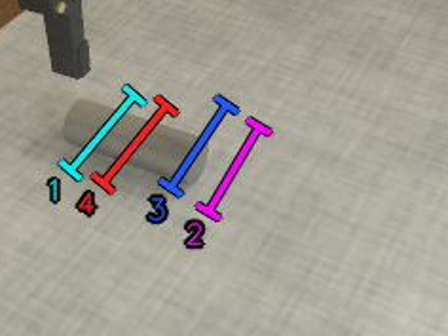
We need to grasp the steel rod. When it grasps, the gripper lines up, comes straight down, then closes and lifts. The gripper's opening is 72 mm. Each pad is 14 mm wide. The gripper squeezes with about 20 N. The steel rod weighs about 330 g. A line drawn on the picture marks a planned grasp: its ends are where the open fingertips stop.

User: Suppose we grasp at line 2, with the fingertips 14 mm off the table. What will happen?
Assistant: The fingers miss it, and close on air.
